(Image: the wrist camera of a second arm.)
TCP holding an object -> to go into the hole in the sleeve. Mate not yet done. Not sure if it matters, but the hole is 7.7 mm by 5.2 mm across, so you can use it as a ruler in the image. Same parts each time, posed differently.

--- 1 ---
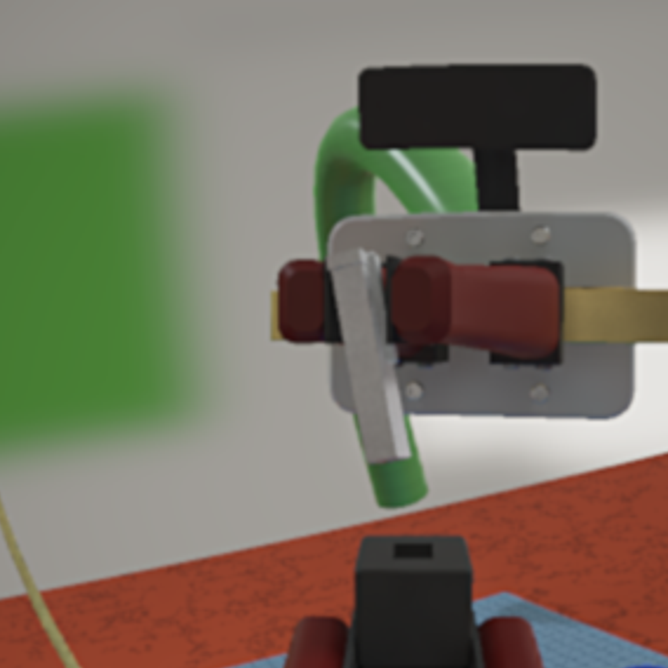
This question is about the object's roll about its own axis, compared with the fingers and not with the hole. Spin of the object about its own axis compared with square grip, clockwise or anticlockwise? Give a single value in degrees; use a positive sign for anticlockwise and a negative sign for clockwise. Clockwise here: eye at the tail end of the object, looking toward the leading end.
-1.0
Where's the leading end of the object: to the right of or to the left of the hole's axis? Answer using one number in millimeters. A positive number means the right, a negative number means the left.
-3.3
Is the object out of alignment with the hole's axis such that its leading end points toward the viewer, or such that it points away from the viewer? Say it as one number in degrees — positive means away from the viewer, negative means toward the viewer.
-11.5
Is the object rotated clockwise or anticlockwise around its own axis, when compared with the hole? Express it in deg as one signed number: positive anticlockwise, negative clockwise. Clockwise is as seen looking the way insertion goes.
-13.5
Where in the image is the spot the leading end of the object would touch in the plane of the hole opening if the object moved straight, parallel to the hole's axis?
x=389, y=536

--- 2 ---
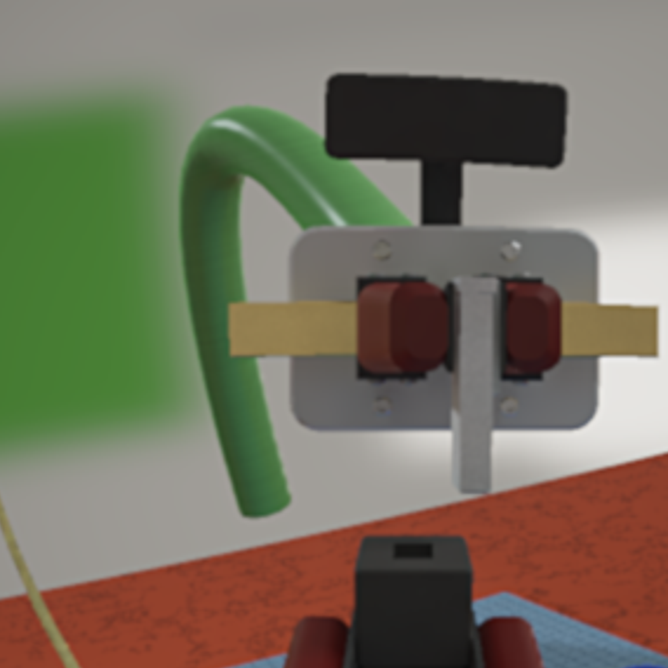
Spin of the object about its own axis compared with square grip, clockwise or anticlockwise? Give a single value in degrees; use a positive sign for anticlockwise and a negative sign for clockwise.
6.5
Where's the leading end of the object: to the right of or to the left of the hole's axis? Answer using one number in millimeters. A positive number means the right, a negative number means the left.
7.8
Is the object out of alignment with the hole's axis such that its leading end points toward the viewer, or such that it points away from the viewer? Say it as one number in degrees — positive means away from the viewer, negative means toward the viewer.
0.0
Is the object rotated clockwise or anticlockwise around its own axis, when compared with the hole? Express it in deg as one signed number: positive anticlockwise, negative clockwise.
6.5
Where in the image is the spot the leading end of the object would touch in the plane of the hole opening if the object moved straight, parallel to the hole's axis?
x=470, y=533

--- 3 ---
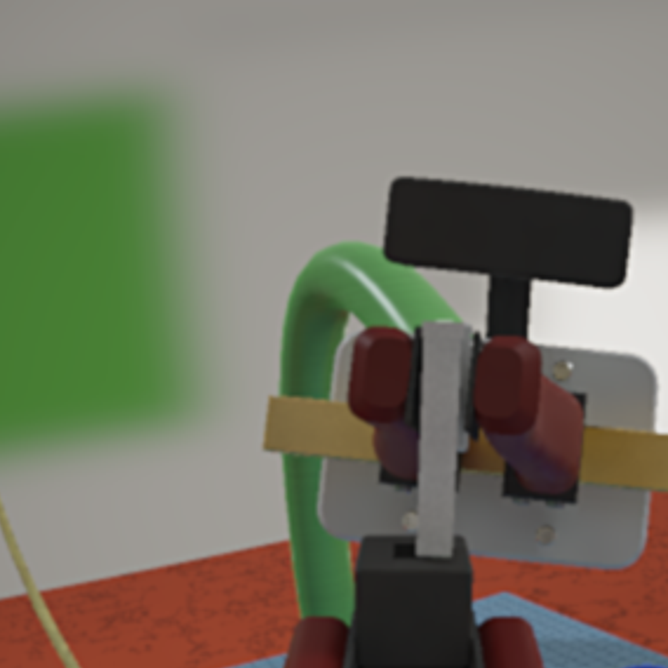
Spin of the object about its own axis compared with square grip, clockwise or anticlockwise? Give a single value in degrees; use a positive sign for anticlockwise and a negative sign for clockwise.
8.4
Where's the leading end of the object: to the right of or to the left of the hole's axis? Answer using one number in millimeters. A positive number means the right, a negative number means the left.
2.7
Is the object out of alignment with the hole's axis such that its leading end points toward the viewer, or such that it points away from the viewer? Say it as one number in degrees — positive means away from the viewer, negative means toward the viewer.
1.2
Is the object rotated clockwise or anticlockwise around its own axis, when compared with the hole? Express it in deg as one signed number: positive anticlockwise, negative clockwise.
-1.1
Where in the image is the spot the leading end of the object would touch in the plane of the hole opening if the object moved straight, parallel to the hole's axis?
x=433, y=553

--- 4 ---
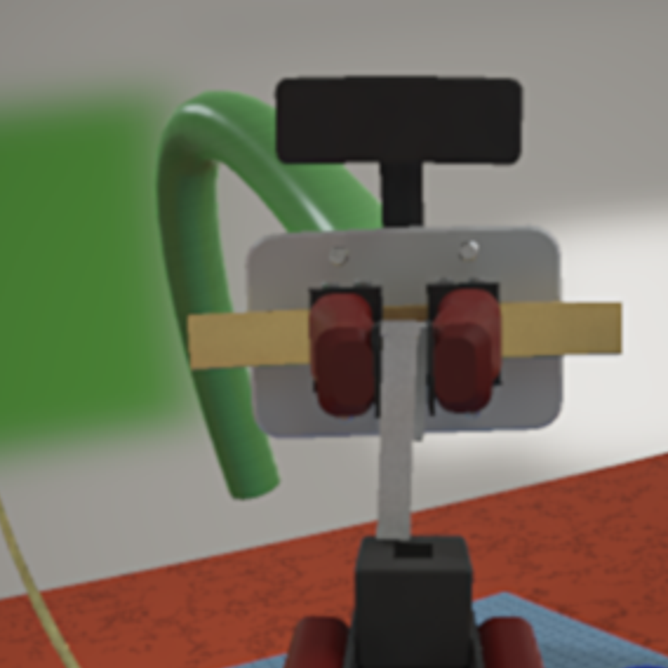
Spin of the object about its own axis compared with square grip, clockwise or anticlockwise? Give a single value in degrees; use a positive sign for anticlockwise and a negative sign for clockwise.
0.2
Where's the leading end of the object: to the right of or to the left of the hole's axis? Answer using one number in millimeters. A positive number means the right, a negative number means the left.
-2.7
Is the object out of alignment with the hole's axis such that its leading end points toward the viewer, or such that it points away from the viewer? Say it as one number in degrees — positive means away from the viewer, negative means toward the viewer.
-3.0
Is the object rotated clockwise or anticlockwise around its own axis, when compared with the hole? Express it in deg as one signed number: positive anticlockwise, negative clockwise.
0.3
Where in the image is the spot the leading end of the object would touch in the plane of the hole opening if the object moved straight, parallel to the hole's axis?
x=393, y=538

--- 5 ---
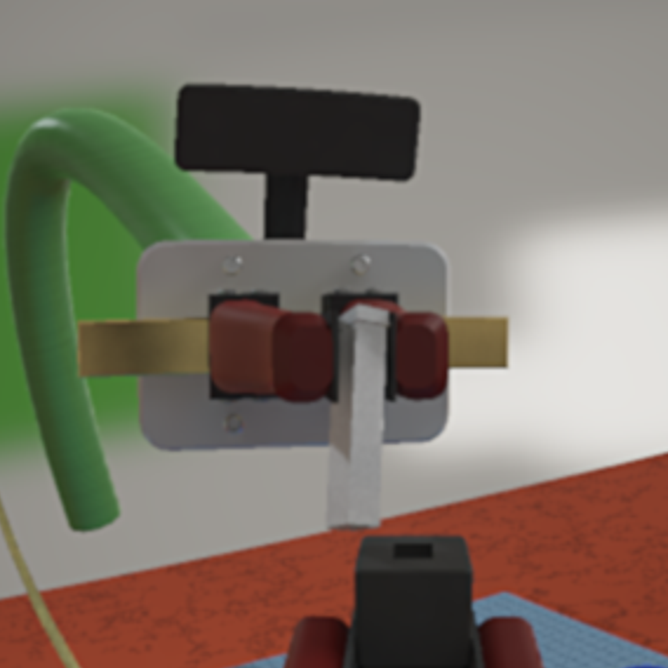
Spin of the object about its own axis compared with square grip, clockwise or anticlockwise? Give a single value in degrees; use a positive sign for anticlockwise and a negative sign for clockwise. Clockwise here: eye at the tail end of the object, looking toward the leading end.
17.9
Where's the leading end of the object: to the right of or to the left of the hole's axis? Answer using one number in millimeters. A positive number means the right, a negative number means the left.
-8.1
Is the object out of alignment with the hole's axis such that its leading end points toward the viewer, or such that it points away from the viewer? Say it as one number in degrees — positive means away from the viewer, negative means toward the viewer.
-19.3
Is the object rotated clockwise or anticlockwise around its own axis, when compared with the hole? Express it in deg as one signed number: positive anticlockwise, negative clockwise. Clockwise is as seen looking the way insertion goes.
30.1
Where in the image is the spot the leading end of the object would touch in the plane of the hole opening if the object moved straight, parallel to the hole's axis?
x=352, y=549

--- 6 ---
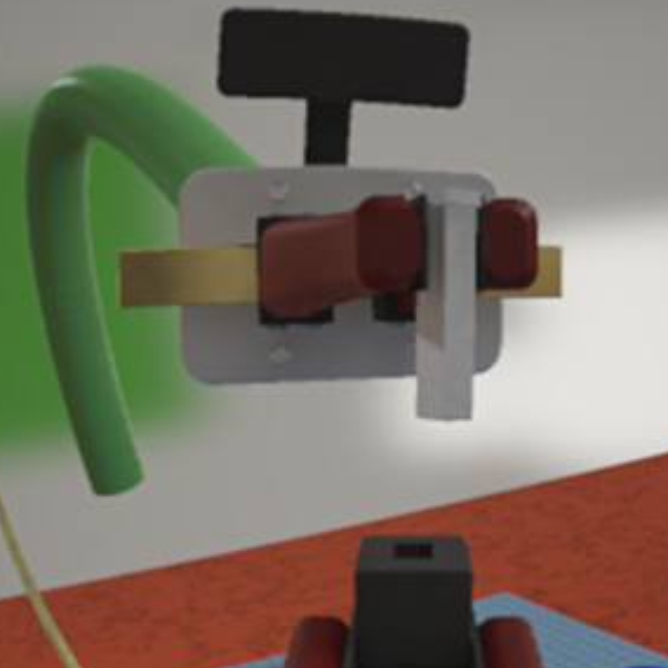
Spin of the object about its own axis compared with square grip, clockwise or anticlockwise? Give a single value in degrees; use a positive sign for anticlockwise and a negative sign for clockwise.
17.8
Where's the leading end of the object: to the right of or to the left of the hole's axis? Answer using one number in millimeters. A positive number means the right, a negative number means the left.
3.9
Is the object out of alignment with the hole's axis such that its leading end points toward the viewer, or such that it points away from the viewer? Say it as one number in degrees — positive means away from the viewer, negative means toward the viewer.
-2.3
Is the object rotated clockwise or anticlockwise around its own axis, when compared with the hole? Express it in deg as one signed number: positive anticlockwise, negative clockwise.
29.9
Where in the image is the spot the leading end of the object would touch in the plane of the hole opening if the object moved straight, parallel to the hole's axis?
x=442, y=548

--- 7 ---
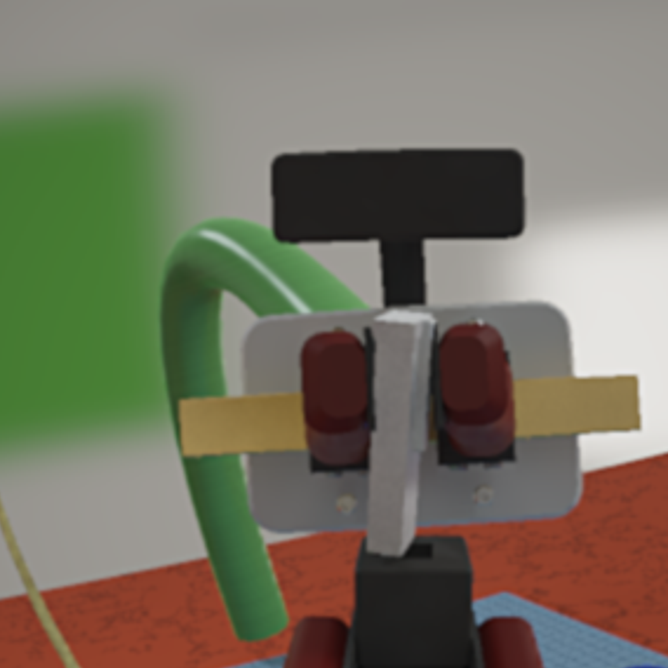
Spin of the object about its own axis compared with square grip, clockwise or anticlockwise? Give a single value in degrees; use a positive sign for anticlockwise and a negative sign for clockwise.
-14.6
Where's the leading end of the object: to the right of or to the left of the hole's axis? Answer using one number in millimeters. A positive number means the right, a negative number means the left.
-3.0
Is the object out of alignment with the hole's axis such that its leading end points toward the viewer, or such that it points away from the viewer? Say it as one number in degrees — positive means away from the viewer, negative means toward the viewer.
9.1
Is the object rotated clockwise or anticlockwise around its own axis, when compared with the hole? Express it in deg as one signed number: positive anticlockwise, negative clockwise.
-13.6
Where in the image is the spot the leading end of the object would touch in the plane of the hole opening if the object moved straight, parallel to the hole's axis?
x=390, y=555

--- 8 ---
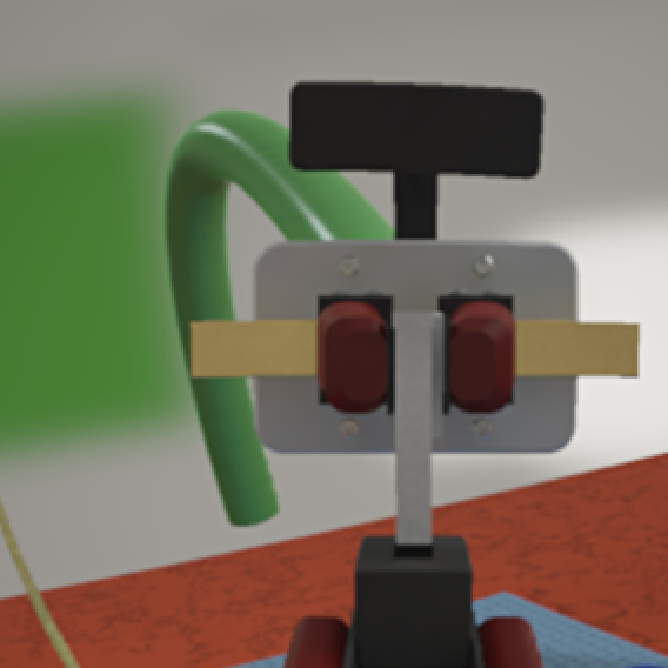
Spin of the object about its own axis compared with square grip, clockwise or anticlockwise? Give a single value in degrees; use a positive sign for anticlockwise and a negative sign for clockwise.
0.0
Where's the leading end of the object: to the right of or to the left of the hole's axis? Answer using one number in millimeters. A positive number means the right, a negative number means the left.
0.0
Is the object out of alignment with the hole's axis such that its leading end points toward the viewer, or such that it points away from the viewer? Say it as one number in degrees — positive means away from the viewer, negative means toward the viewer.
0.0
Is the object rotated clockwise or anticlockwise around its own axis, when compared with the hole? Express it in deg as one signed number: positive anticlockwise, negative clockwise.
0.0
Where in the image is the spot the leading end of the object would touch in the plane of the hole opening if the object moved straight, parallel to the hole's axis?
x=413, y=550
